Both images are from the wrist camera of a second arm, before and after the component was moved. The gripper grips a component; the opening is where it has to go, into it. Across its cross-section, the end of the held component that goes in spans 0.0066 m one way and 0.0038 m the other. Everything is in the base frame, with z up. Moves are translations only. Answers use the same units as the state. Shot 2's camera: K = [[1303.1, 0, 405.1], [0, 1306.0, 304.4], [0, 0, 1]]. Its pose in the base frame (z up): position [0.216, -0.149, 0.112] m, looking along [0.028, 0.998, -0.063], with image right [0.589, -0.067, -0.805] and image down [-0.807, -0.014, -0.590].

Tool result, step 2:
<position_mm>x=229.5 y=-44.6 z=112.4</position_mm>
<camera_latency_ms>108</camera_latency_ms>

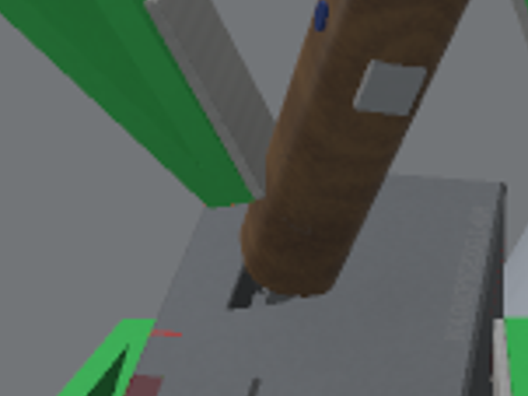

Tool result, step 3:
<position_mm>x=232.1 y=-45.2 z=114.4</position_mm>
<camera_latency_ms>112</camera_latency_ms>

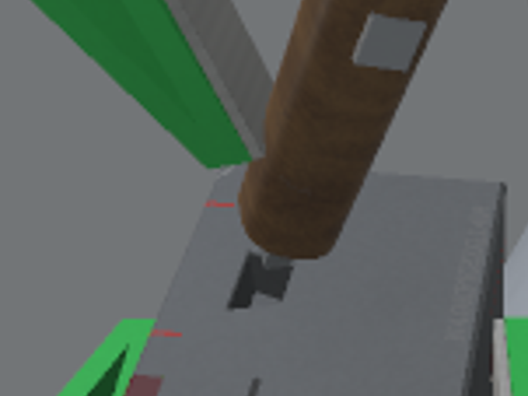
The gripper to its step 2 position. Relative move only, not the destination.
x=-2.6 y=0.6 z=-2.0
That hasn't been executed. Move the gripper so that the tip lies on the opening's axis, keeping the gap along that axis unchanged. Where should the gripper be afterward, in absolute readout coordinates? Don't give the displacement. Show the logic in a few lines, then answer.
Now at x=232.1 y=-45.2 z=114.4
Move by x=-0.5 y=0.4 z=1.1
x: 232.1 - 0.5 = 231.6
y: -45.2 + 0.4 = -44.8
z: 114.4 + 1.1 = 115.5
=> x=231.6 y=-44.8 z=115.5
